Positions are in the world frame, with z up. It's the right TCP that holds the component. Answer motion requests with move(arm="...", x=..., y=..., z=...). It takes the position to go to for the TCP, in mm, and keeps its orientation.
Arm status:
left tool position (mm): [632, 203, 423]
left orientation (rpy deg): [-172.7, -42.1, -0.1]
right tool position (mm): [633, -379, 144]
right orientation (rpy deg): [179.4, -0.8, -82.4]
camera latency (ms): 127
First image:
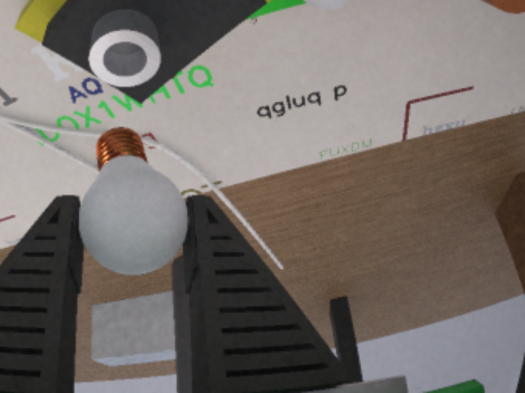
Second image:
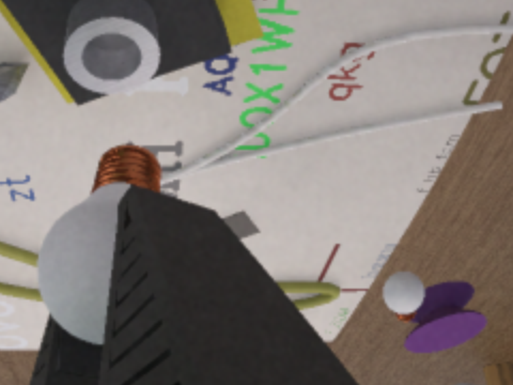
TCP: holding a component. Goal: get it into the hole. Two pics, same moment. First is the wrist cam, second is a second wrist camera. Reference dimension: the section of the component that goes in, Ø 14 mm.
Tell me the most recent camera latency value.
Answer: 127 ms
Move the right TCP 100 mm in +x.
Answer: move(arm="right", x=733, y=-379, z=144)
